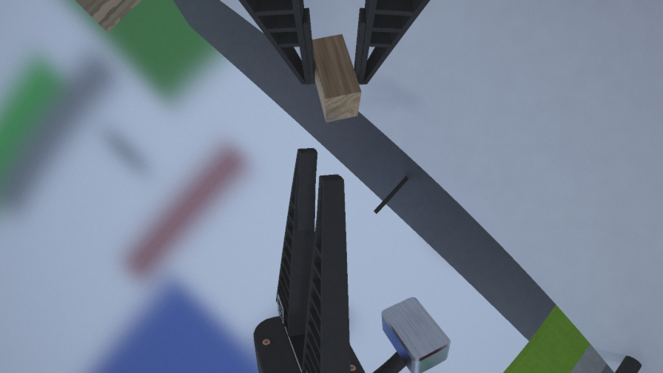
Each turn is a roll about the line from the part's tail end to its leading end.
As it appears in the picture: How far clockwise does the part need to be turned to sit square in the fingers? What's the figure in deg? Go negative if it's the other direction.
14

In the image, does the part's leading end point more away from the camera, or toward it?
away
